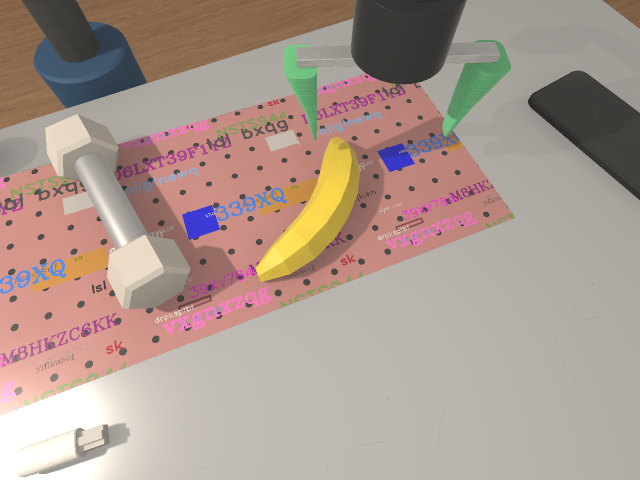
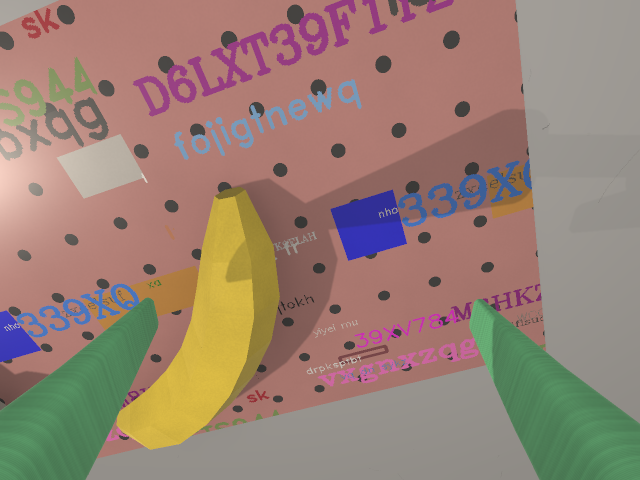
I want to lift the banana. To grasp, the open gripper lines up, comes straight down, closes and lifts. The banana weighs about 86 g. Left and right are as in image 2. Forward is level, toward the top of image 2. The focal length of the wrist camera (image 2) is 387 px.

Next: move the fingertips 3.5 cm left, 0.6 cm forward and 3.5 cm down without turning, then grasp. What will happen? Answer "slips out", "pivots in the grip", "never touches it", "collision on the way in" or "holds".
holds

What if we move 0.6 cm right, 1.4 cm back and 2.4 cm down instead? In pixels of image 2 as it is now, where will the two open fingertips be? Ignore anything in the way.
[201, 301] and [459, 302]

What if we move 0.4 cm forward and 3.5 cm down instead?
[186, 247] and [442, 249]

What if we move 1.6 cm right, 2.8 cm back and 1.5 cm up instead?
[207, 411] and [522, 411]

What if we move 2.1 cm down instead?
[175, 277] and [451, 278]

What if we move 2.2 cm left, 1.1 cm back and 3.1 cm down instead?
[134, 285] and [386, 286]

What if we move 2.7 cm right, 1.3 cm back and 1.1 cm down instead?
[249, 321] and [527, 322]
